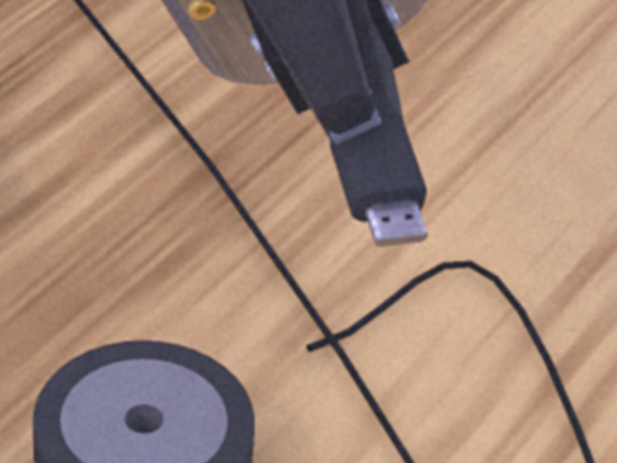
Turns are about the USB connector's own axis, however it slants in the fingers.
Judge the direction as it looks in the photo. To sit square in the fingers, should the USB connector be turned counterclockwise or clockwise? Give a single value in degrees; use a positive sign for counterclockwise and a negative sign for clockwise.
26
